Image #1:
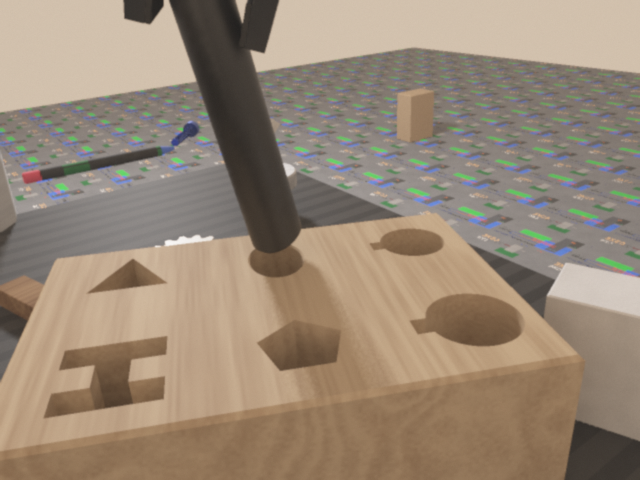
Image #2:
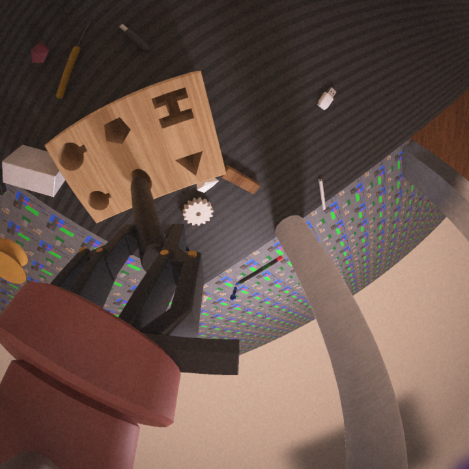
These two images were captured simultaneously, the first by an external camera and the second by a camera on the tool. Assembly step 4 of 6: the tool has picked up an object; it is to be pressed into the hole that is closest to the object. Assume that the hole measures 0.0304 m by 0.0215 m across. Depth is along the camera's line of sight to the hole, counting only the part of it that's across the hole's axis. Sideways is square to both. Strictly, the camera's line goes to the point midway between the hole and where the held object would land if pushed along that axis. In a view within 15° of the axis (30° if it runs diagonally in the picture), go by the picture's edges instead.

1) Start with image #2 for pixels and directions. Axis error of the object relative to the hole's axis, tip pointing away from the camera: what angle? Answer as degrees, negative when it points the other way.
8
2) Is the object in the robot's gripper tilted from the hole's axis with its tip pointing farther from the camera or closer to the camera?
farther
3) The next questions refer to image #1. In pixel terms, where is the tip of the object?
(277, 235)
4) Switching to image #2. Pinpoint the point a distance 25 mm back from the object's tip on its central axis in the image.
(142, 199)
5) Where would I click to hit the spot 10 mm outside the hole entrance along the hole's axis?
(140, 186)
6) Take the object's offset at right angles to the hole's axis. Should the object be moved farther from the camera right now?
No
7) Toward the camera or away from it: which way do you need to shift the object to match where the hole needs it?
Toward
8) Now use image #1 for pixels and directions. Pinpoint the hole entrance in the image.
(276, 258)
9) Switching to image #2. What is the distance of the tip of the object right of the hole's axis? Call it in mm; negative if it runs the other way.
1
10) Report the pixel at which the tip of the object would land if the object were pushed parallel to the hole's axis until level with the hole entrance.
(141, 184)
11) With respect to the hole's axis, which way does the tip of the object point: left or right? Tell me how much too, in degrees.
9 degrees left
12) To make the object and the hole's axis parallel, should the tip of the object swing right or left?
right
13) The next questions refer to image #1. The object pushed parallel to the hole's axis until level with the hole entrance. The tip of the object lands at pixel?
(278, 254)
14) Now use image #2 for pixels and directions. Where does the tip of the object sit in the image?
(140, 188)
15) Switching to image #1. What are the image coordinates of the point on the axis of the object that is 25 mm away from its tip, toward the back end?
(260, 180)
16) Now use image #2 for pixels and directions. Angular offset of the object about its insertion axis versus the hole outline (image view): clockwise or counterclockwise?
clockwise
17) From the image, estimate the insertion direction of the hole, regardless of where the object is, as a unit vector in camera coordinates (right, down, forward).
[-0.27, -0.69, 0.67]
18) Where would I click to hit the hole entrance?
(140, 181)
